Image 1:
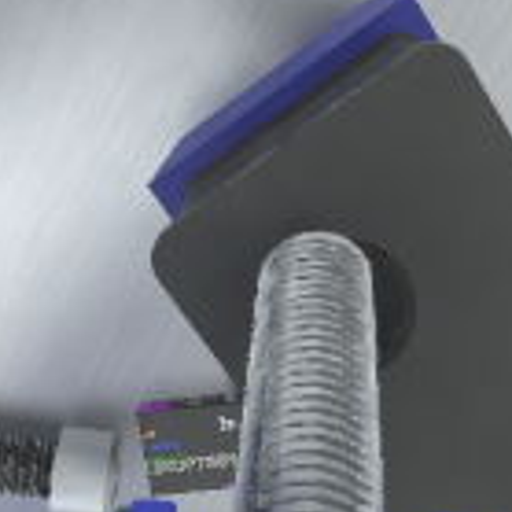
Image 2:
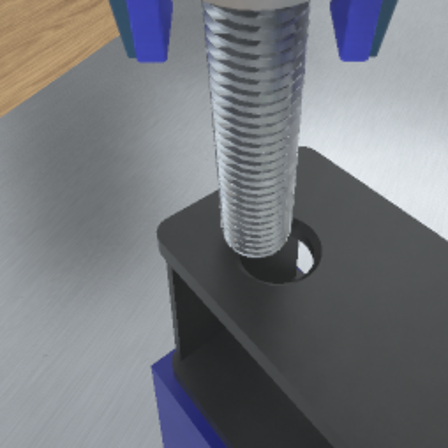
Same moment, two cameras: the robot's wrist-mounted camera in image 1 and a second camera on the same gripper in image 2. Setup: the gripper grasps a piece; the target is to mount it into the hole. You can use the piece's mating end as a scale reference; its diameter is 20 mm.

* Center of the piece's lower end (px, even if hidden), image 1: (316, 282)
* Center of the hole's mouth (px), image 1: (345, 311)
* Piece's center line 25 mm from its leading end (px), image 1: (314, 355)
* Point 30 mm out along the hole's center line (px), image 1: (355, 359)
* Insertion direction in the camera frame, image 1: [-0.02, -0.42, 0.91]
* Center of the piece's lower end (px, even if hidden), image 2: (256, 227)
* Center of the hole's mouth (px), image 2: (277, 247)
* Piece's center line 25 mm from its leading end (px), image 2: (256, 178)
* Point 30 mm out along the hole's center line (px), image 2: (281, 165)
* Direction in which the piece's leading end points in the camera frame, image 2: [-0.01, 0.68, 0.73]
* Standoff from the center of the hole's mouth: 2.3 mm
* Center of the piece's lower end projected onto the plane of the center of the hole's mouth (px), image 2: (256, 233)
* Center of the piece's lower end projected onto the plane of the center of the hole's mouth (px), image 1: (316, 279)
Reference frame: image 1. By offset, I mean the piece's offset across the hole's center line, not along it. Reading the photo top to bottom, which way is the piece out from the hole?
Toward the top
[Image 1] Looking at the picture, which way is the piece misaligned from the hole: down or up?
Up
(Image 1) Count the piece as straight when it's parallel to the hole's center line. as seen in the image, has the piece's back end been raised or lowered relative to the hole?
it's been lowered.
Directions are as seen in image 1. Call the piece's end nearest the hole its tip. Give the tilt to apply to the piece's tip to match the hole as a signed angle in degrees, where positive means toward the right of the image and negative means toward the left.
-2.3°
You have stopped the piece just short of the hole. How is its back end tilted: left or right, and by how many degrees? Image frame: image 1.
Left, 2.3°
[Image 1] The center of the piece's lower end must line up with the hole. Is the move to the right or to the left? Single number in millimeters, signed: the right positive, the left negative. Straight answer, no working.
+5.2
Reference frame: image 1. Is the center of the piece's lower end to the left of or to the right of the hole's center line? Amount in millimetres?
5.2 mm left
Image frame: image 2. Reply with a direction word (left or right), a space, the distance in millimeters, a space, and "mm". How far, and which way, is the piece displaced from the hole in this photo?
left 6.0 mm
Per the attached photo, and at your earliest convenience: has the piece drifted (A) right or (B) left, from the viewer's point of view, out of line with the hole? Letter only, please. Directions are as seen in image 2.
B
